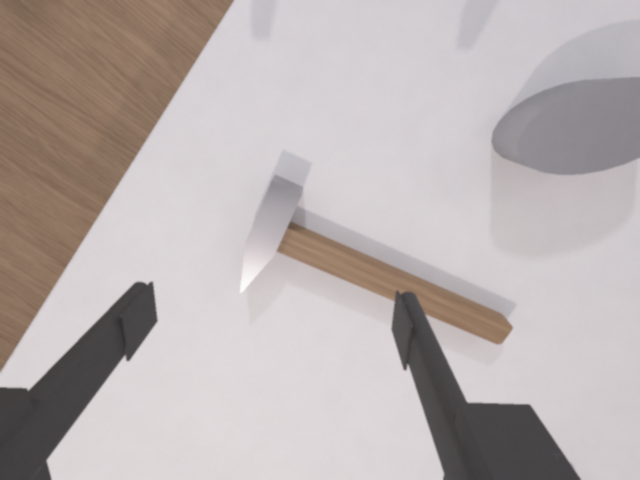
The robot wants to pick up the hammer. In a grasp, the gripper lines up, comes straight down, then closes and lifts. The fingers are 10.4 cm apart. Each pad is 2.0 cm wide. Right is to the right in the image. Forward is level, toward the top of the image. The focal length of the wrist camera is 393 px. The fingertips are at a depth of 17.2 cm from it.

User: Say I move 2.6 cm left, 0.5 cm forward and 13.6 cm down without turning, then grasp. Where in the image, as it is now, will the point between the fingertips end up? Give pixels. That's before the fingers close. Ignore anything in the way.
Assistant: (259, 209)

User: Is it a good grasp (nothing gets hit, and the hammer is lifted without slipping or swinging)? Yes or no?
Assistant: Yes

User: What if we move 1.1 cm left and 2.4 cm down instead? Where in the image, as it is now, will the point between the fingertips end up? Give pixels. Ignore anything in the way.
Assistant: (257, 281)

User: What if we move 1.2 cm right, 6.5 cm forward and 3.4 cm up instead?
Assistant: (293, 171)

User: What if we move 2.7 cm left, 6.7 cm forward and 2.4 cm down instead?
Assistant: (213, 143)

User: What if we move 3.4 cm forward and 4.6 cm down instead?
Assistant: (282, 202)

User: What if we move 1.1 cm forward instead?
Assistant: (274, 282)

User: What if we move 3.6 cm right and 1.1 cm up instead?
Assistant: (359, 319)

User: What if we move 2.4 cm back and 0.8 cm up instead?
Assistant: (275, 362)

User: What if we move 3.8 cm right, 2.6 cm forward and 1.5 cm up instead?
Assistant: (367, 266)
